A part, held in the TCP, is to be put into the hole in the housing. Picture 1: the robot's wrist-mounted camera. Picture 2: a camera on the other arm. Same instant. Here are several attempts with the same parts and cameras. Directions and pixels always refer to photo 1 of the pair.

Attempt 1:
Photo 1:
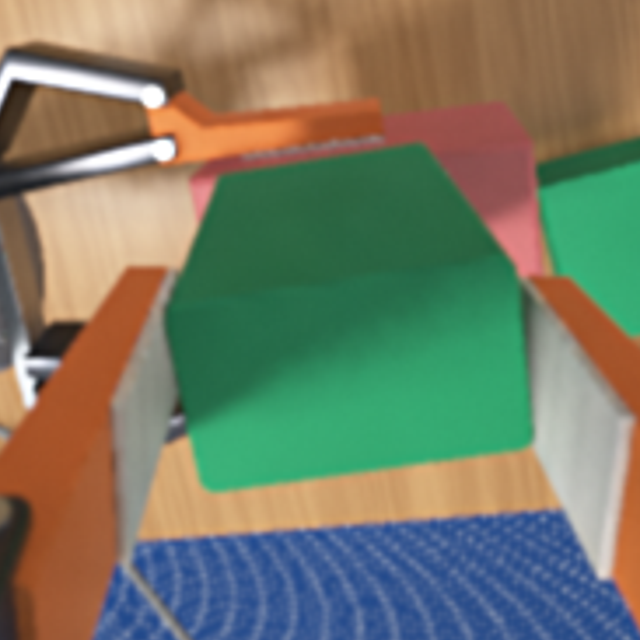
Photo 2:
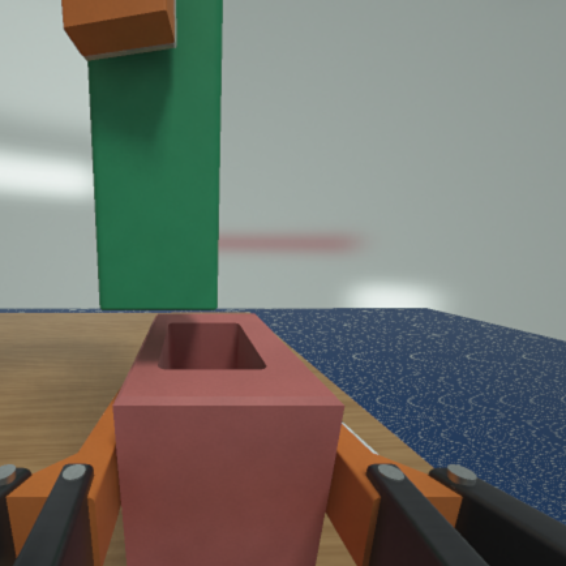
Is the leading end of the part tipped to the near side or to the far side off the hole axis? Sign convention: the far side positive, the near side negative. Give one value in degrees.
+2
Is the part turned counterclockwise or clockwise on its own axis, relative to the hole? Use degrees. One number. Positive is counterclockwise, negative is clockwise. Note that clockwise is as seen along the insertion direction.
+1
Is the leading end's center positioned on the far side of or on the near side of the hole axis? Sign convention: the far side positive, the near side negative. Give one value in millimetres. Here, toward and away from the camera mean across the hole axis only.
-13.2
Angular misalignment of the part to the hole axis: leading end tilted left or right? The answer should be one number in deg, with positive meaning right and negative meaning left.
-7
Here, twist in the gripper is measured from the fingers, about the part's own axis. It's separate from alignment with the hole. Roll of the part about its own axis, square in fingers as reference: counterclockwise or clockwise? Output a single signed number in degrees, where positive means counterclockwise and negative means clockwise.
+11
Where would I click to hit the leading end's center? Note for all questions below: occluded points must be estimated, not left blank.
(330,220)
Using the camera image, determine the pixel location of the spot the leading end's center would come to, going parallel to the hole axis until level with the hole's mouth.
(335,201)

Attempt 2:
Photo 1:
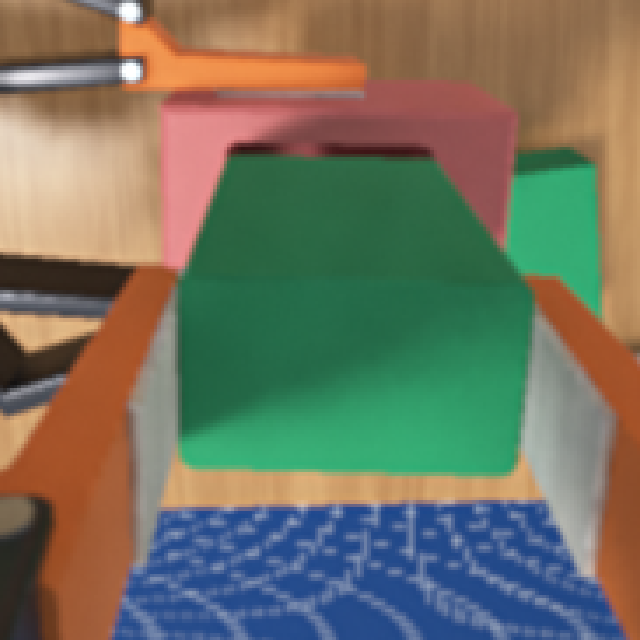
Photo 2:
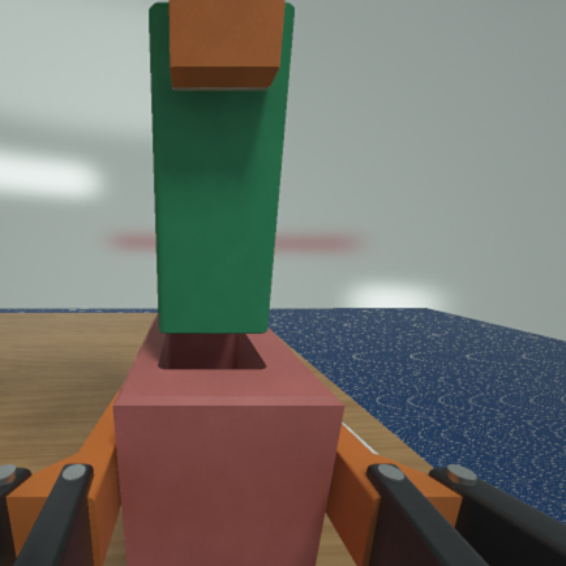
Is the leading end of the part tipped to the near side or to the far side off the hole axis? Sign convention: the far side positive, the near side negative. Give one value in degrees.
0
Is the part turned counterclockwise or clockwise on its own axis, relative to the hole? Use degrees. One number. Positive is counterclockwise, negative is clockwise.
0
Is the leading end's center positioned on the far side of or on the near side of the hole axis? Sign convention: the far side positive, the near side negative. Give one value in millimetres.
0.0
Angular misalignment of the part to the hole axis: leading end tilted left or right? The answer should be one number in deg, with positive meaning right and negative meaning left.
0
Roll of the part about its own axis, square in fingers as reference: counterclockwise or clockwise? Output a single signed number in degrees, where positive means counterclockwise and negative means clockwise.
0
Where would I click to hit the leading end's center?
(330,220)
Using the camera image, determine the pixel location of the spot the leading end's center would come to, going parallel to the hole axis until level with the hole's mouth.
(328,207)

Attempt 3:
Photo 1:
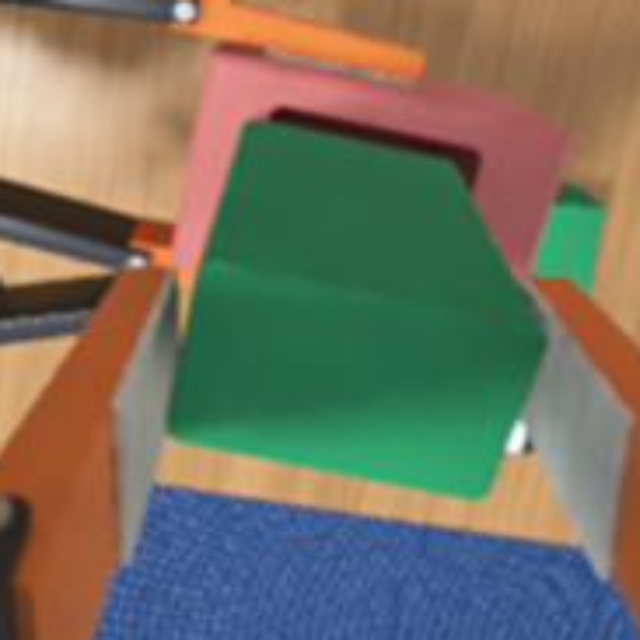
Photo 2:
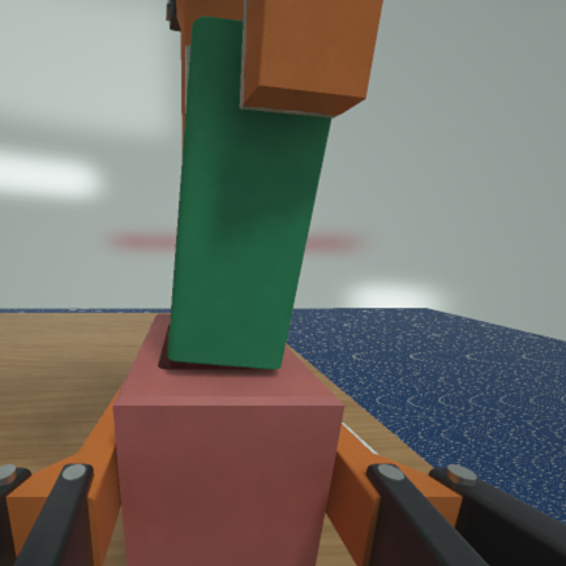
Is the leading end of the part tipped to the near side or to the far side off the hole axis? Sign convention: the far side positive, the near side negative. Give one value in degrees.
-5
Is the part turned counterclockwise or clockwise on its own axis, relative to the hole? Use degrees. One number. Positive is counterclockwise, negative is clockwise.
0
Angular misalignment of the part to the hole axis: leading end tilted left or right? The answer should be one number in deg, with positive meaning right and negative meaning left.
+2
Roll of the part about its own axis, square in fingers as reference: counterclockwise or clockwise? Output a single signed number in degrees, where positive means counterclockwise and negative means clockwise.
-11
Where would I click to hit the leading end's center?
(335,200)
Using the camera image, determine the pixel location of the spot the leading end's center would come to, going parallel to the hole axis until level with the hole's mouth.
(334,196)

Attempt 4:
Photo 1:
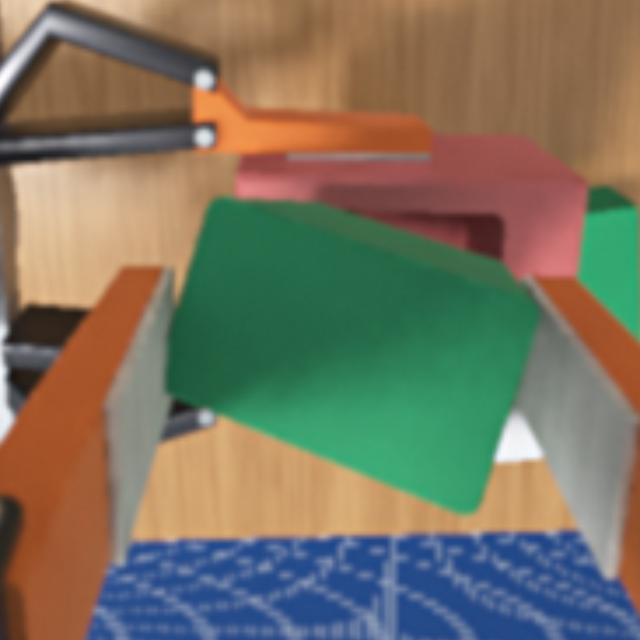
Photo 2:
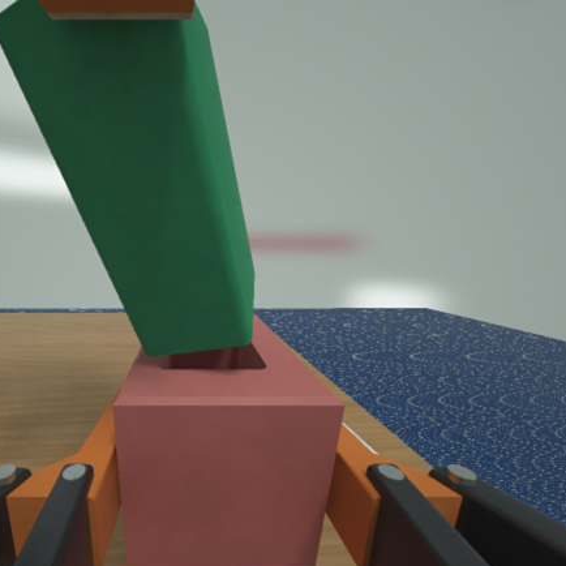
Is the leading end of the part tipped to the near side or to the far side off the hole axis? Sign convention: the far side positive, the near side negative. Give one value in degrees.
+21
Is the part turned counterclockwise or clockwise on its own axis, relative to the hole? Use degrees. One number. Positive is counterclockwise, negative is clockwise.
-15
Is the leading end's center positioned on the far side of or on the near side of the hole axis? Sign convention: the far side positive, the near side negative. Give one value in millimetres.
-1.9
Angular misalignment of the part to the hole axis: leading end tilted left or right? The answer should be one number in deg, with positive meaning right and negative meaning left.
+7
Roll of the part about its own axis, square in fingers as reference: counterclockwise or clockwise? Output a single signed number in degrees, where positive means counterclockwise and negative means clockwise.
-17
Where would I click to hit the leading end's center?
(386,293)
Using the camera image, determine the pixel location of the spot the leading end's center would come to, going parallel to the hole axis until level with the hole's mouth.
(379,271)
